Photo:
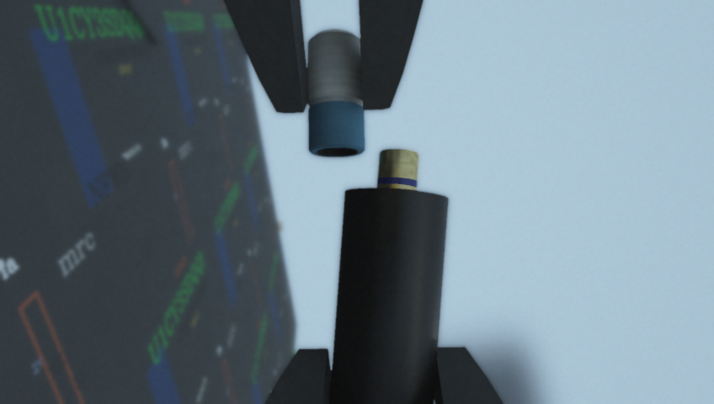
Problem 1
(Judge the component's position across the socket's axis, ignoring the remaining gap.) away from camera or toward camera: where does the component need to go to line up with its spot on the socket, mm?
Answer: away from camera, 9.6 mm

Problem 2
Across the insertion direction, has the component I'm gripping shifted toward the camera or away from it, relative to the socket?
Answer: It has shifted toward the camera.

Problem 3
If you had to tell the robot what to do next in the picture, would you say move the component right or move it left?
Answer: I'd say move it left.

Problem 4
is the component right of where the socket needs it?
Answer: yes

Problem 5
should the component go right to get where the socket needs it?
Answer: no

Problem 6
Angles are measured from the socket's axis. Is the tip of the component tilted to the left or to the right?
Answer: The tip is tilted to the right.

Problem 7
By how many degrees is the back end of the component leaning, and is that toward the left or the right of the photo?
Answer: 6°, toward the left.

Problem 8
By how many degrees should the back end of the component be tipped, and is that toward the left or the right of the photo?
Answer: 6°, toward the right.
